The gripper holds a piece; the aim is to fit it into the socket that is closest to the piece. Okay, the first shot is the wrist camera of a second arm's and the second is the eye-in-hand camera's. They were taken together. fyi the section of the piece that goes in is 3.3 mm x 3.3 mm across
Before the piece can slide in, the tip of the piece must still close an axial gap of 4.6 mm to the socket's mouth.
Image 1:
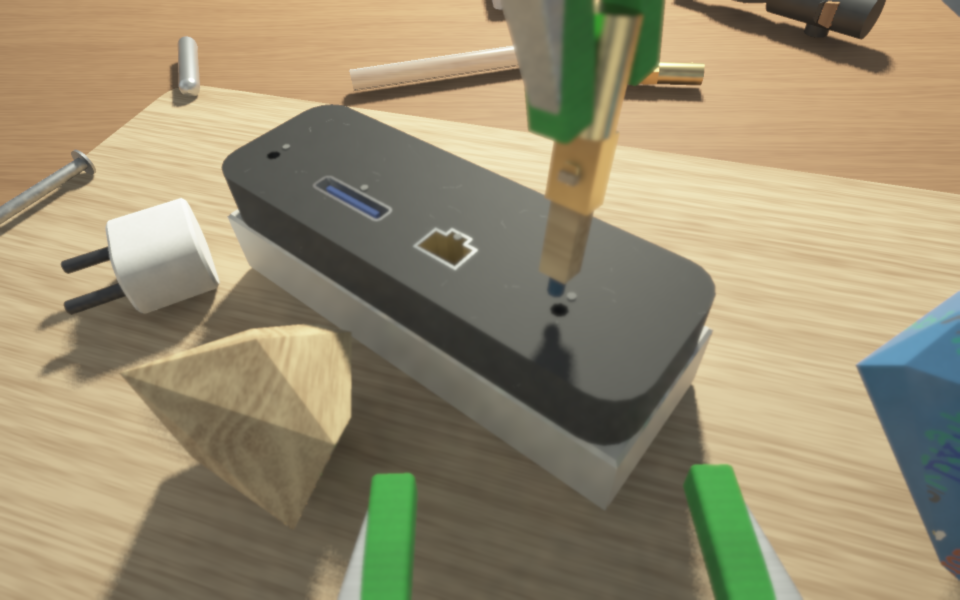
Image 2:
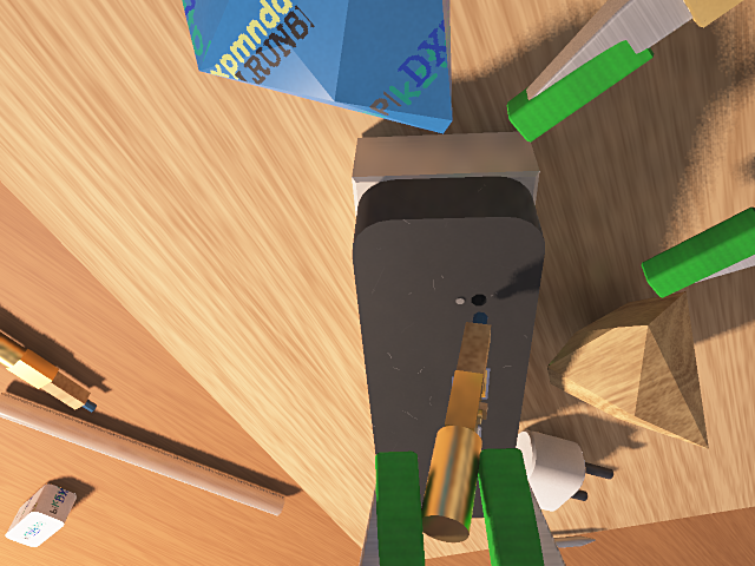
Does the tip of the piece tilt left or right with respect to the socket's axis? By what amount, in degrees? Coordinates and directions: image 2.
12° right

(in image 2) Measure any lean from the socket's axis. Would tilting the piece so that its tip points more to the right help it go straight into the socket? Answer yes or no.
no

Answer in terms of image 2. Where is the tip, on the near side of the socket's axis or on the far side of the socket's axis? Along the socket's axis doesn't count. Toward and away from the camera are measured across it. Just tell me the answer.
Far side
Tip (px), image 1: (555, 292)
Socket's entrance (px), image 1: (559, 310)
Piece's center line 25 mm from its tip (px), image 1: (576, 184)
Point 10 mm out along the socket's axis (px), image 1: (562, 277)
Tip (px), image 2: (480, 316)
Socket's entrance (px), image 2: (479, 300)
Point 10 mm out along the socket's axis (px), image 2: (482, 328)
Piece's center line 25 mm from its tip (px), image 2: (466, 398)
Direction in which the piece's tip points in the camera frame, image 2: [0.25, -0.65, 0.72]
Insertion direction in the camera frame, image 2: [0.04, -0.65, 0.76]
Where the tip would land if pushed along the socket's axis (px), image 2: (479, 304)
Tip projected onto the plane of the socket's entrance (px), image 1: (554, 307)
